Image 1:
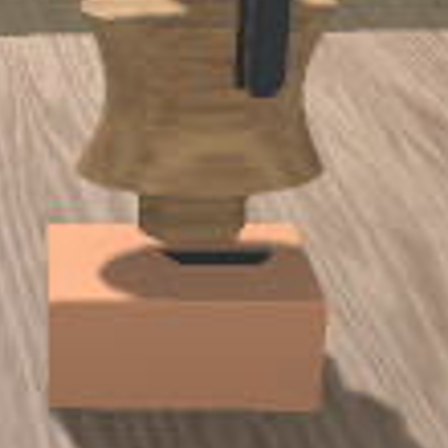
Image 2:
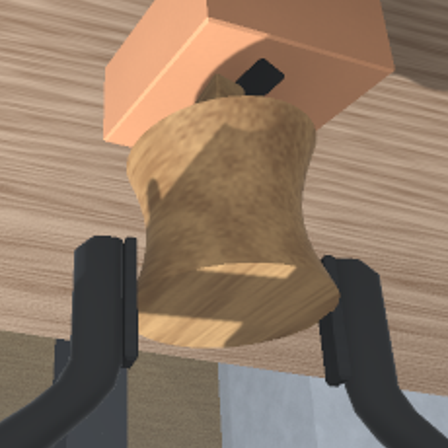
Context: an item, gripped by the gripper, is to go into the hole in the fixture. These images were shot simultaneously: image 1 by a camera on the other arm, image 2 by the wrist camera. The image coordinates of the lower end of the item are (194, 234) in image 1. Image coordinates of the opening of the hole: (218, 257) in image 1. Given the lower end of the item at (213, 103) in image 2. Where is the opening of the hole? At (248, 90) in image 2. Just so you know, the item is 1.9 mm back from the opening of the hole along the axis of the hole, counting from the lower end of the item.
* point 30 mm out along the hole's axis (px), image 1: (231, 65)
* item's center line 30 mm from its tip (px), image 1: (206, 44)
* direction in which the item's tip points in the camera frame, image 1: [0.01, 0.90, 0.43]
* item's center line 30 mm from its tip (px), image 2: (223, 272)
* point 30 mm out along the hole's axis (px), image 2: (264, 259)
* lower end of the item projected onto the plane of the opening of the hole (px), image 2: (212, 93)
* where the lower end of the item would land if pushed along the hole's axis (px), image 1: (194, 246)

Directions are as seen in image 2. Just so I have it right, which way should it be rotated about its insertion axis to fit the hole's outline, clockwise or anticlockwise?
Clockwise

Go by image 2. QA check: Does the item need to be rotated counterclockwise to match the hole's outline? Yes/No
No

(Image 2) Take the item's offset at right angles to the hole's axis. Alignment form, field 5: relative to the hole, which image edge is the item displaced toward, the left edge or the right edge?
Left edge

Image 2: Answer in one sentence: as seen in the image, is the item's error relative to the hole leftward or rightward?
Its error is leftward.
